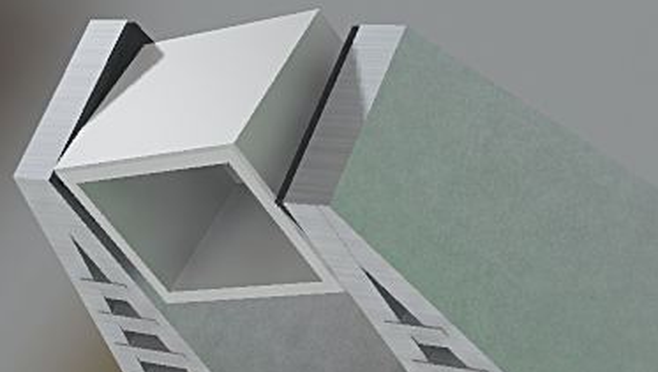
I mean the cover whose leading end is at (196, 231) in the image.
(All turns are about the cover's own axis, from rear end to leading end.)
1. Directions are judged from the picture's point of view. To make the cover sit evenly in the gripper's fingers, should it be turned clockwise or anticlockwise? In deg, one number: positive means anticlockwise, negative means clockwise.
-9.7
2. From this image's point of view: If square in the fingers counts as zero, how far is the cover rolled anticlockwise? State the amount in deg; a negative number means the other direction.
9.7
